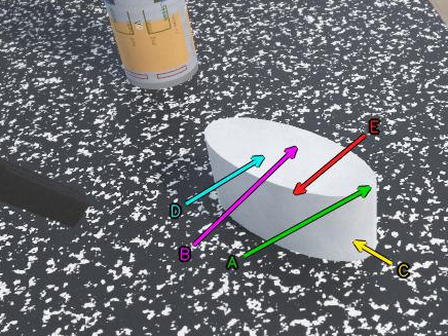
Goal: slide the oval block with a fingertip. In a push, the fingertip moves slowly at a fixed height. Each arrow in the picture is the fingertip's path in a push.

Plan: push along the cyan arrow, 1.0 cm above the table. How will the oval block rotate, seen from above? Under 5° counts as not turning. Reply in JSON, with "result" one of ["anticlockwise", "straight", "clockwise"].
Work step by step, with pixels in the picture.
The push goes from (187, 203) to (262, 157).
In the picture, it goes mostly right.
The center of mass is at (289, 186). Projected to the push's height, it's at (291, 203).
The push's line passes above the center of mass.
Pushing right, above the center of mass, turns it clockwise.
Answer: {"result": "clockwise"}
